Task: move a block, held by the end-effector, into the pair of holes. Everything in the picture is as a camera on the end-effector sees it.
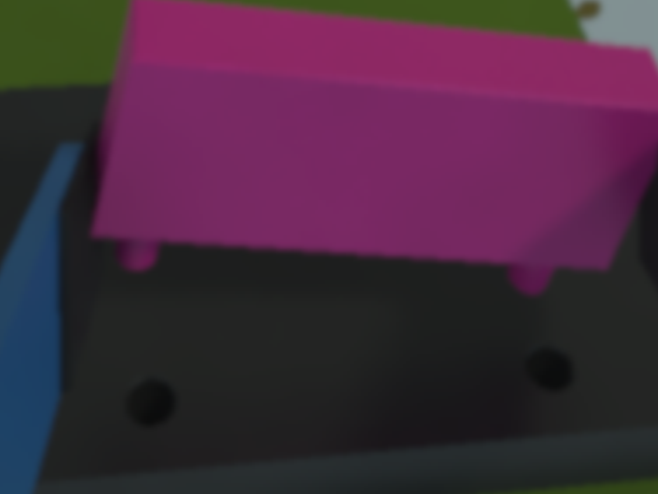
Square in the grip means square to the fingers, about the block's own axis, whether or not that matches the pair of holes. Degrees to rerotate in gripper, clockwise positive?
+5°
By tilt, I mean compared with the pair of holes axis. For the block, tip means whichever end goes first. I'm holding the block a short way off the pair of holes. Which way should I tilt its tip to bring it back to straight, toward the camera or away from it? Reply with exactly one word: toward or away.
away
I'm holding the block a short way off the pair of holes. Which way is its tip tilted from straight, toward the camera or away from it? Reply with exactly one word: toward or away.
toward
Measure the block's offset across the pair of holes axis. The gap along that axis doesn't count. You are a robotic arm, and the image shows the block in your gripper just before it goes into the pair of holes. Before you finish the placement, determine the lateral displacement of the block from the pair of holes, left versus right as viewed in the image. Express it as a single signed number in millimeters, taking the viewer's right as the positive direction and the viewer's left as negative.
-3.8 mm
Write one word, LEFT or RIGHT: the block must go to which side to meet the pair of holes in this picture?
RIGHT
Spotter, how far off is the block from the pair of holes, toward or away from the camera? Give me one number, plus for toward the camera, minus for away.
-5.5 mm
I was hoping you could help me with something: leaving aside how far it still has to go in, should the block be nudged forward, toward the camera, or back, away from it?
forward
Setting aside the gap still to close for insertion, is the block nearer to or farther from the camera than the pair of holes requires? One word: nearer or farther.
farther
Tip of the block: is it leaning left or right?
Left.
